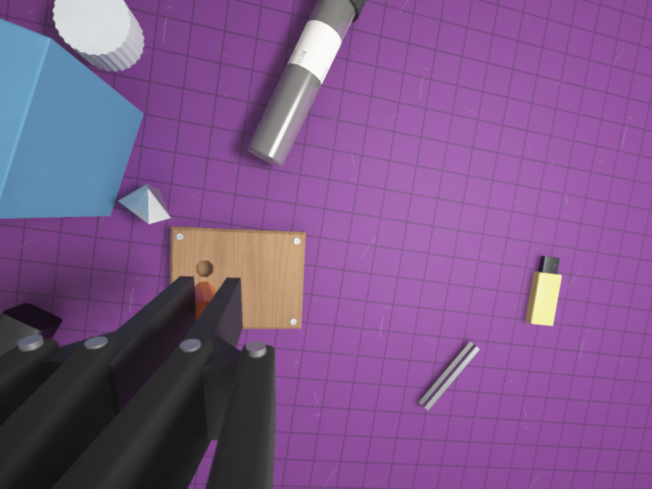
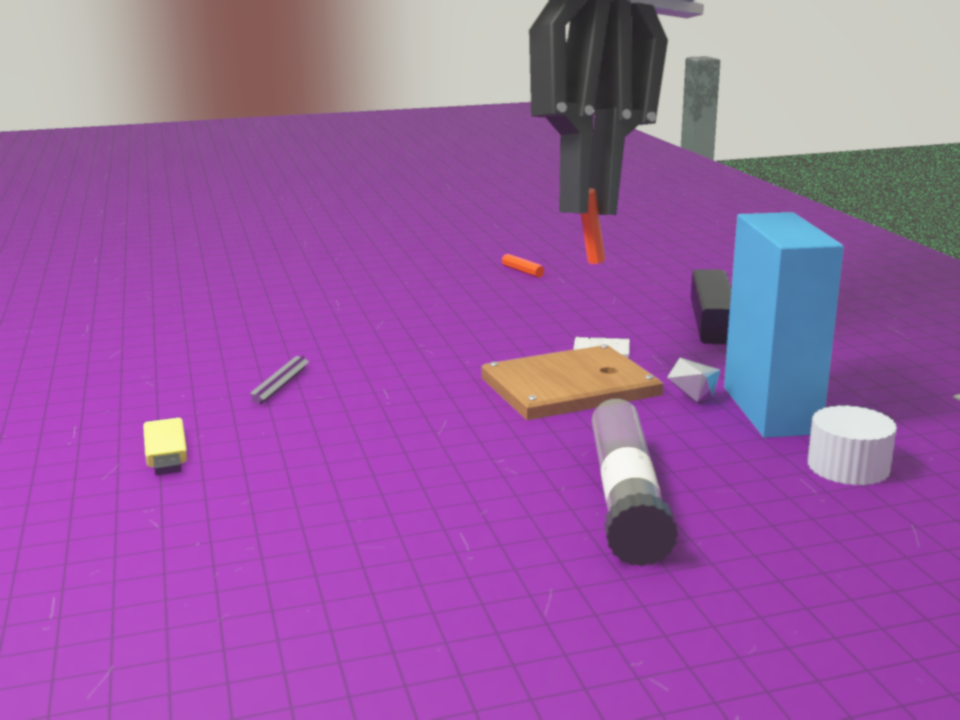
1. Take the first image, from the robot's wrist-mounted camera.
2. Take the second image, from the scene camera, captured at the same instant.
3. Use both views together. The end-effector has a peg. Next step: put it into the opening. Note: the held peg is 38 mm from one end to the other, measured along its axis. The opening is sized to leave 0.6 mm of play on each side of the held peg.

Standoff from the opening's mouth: 63 mm
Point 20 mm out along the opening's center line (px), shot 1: (198, 274)
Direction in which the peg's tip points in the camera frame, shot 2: [0.19, 0.88, 0.44]
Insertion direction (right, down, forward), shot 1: [-0.16, -0.09, 0.98]
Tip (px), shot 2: (596, 260)
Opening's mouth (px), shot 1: (204, 268)
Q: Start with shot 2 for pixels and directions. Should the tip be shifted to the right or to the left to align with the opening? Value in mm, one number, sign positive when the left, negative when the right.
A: -8
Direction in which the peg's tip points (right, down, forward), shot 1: [-0.36, -0.08, 0.93]
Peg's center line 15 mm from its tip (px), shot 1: (205, 298)
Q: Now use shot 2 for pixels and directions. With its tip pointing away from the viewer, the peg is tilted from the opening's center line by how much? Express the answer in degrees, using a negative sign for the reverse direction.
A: 6
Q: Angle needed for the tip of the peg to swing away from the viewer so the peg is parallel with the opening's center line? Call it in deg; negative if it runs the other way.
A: -6
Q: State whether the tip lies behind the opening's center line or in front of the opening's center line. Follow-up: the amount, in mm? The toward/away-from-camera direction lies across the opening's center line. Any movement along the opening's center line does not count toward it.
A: 4 mm in front
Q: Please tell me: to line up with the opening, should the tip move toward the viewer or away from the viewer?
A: Away
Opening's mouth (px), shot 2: (609, 370)
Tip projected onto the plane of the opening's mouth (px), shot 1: (220, 269)
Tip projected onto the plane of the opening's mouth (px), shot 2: (593, 372)
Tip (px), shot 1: (203, 291)
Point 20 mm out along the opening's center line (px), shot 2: (610, 335)
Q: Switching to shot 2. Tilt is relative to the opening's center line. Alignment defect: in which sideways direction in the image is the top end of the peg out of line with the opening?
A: Left
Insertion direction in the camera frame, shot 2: [0.01, 0.93, 0.37]
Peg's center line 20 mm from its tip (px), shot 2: (591, 224)
